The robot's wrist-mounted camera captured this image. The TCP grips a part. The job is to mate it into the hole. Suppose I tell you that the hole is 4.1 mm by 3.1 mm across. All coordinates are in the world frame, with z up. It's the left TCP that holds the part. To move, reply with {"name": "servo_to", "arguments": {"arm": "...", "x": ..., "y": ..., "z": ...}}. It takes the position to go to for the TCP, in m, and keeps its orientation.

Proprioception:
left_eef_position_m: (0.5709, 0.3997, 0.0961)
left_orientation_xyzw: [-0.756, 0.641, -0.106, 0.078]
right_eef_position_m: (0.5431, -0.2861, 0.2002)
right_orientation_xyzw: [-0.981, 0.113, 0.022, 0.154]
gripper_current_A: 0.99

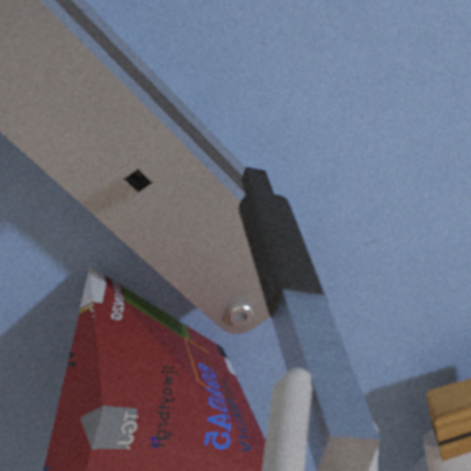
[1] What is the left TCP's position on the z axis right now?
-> 0.0961

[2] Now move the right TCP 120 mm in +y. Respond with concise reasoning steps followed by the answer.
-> Now at (0.5431, -0.2861, 0.2002)
Move by (0.0000, 0.1200, 0.0000)
x: 0.5431 + 0.0000 = 0.5431
y: -0.2861 + 0.1200 = -0.1661
z: 0.2002 + 0.0000 = 0.2002
Answer: {"name": "servo_to", "arguments": {"arm": "right", "x": 0.5431, "y": -0.1661, "z": 0.2002}}

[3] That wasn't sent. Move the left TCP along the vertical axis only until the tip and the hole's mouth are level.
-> {"name": "servo_to", "arguments": {"arm": "left", "x": 0.5709, "y": 0.3997, "z": 0.0755}}
